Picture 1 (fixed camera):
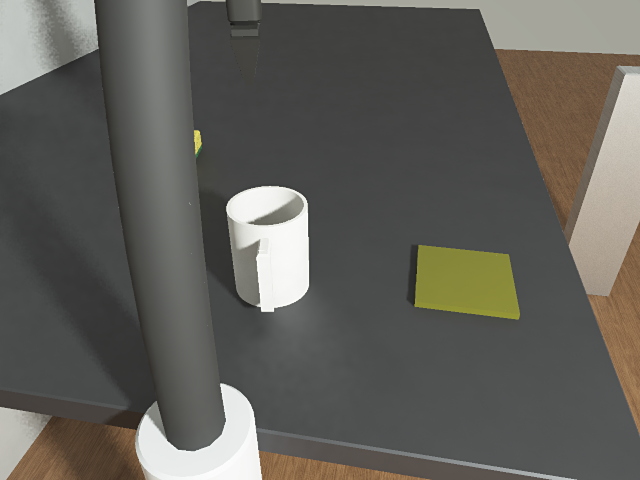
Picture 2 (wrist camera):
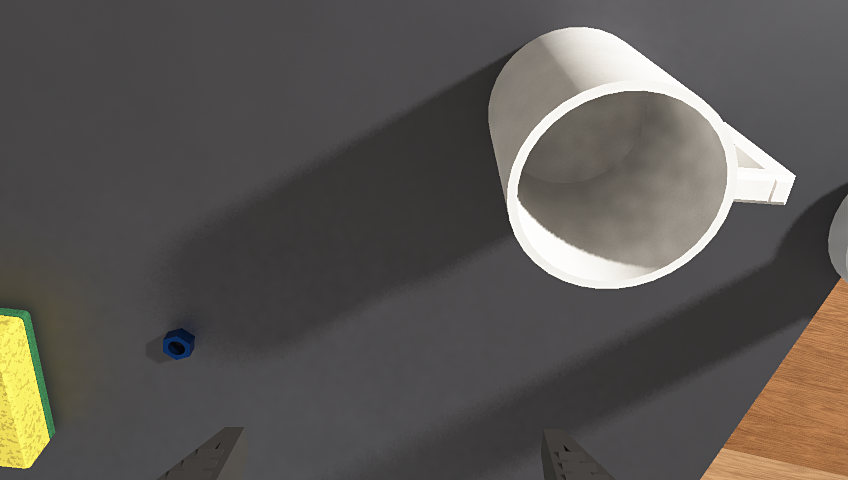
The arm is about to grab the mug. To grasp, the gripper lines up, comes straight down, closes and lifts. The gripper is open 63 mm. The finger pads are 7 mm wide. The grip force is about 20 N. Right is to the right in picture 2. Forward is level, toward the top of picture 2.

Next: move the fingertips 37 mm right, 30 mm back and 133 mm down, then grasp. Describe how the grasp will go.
A finger hits the mug on the way in.

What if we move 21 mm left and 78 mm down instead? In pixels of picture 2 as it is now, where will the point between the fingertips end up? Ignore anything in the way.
(345, 256)

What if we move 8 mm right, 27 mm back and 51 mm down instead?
(432, 380)
